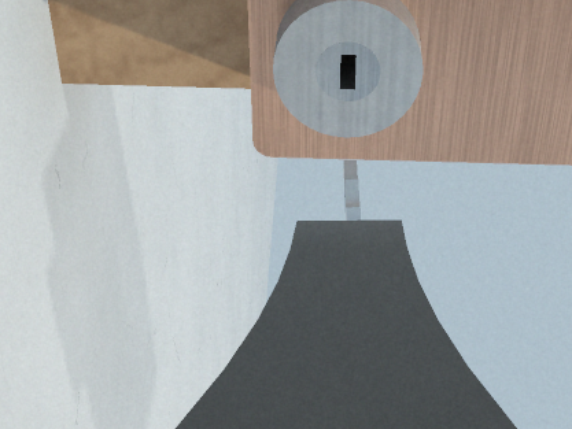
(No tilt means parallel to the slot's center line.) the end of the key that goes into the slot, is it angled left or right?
left

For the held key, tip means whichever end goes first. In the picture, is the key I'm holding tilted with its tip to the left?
Yes

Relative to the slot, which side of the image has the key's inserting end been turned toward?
Left
